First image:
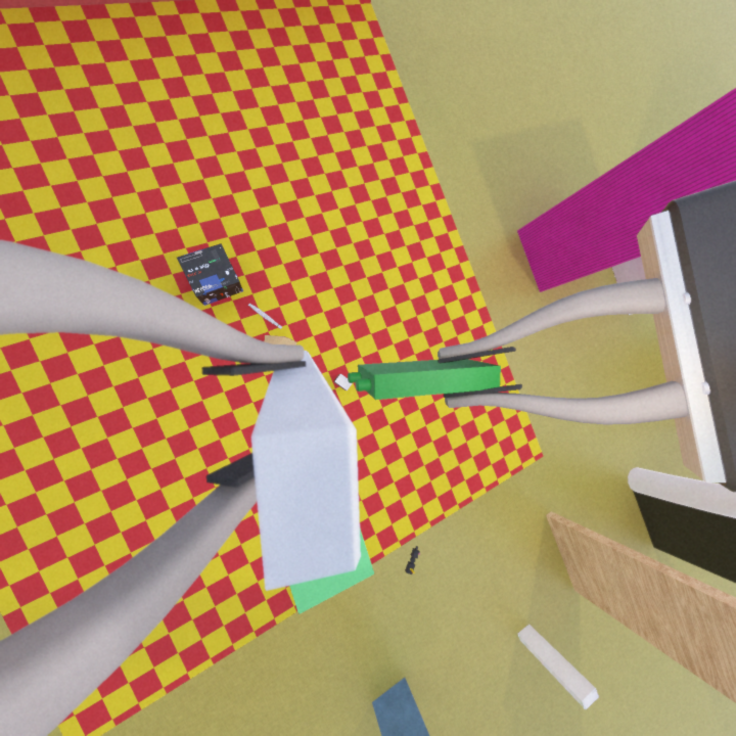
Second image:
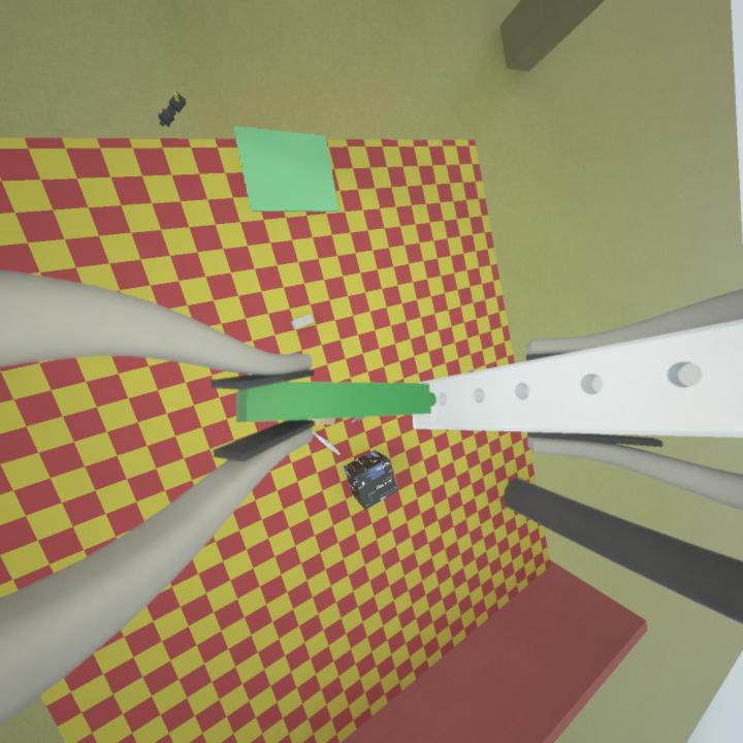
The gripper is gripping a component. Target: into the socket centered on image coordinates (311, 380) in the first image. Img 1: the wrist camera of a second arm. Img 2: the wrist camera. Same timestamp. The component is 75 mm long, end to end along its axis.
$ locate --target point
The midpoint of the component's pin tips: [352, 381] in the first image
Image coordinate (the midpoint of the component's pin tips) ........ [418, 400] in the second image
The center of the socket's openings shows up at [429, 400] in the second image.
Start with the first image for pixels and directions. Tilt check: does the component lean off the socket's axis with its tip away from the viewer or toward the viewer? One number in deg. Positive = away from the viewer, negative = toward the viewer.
0
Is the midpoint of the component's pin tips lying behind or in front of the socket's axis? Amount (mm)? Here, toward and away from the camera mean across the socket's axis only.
in front, 16.7 mm
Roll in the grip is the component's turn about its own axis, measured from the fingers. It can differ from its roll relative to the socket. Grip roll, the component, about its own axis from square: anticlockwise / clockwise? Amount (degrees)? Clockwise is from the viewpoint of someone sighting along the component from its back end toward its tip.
anticlockwise, 14°
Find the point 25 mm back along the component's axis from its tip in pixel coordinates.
[397, 378]
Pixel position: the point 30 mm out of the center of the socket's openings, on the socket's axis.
[364, 376]
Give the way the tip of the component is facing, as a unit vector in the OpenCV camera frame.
[-0.97, 0.06, -0.24]
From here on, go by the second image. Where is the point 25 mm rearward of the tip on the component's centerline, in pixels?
[369, 401]
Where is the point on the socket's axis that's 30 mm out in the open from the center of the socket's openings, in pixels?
[380, 401]
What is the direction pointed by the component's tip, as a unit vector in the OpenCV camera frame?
[0.89, 0.03, 0.46]
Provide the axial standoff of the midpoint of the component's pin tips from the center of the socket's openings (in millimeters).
19.6 mm
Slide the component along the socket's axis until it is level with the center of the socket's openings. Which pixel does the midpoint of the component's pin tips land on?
[451, 400]
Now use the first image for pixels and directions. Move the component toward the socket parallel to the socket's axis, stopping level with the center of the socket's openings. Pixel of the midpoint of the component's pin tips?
[313, 384]
